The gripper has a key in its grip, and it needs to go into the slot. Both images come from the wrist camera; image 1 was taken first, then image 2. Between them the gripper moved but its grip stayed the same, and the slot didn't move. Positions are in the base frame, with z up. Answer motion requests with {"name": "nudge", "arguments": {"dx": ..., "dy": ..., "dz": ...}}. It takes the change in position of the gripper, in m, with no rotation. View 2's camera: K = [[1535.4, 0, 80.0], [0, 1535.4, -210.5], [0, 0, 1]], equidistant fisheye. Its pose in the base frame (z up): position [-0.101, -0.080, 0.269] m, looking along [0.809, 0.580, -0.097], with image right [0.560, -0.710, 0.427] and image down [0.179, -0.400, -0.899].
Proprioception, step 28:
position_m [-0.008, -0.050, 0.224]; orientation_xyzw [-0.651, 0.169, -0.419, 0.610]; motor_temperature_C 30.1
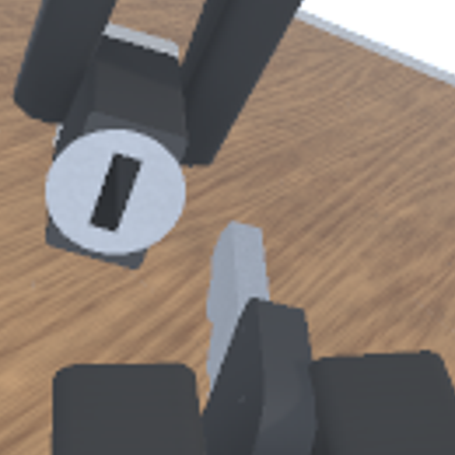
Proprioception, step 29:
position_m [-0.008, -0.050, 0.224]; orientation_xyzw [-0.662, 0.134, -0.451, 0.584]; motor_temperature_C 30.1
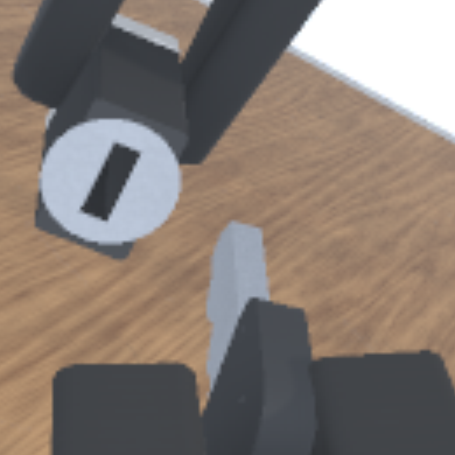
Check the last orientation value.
[-0.662, 0.134, -0.451, 0.584]
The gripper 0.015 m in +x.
{"name": "nudge", "arguments": {"dx": 0.015, "dy": 0.000, "dz": 0.000}}
